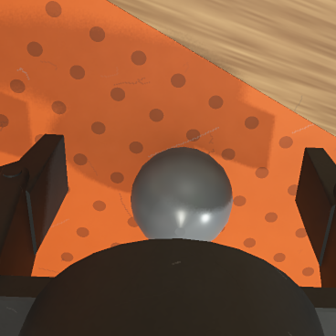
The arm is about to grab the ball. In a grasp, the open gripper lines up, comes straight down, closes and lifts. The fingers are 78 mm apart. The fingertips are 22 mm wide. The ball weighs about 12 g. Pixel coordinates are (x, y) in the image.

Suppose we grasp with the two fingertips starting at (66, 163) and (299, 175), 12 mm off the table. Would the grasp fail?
No.
